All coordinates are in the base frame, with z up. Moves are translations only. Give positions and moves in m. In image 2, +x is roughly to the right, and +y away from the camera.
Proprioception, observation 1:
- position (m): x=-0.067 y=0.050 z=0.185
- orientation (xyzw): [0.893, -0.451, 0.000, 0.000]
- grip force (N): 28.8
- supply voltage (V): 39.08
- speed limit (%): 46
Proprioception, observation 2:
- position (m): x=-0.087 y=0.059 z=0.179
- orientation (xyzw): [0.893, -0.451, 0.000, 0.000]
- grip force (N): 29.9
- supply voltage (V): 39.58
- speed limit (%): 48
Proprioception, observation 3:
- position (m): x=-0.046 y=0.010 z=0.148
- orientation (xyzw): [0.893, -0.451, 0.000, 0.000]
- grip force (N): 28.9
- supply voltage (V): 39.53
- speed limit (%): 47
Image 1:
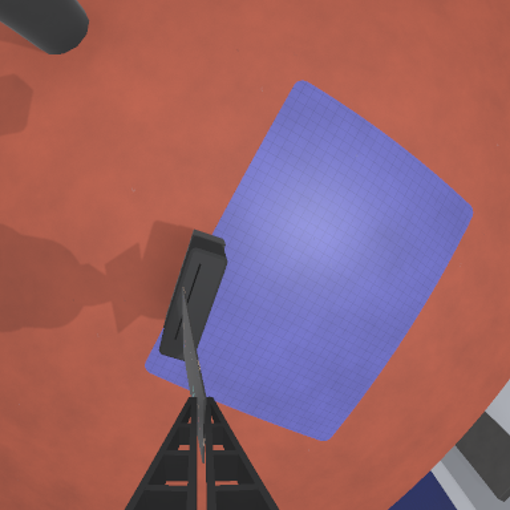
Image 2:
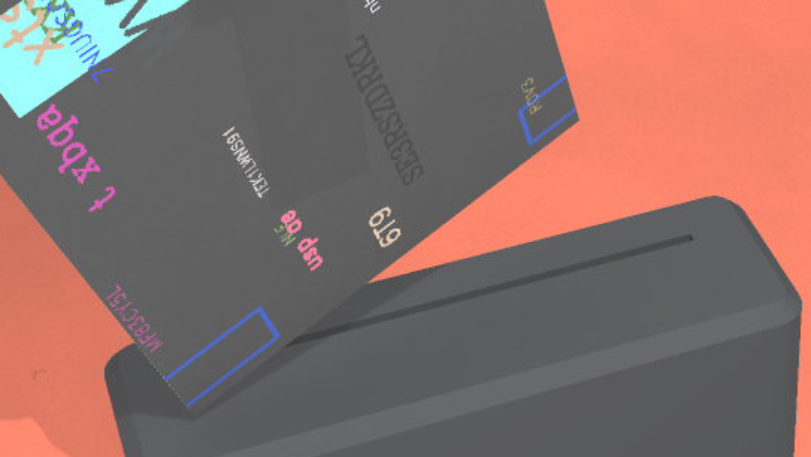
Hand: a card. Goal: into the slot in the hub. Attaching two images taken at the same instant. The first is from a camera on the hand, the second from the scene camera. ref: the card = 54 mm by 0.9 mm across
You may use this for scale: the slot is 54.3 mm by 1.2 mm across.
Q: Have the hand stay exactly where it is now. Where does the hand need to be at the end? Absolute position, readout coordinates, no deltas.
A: x=-0.046 y=0.010 z=0.148
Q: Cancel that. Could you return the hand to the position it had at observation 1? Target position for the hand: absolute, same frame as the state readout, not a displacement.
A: x=-0.067 y=0.050 z=0.185
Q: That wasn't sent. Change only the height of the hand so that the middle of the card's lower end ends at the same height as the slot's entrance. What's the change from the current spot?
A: x=0.000 y=0.000 z=-0.009
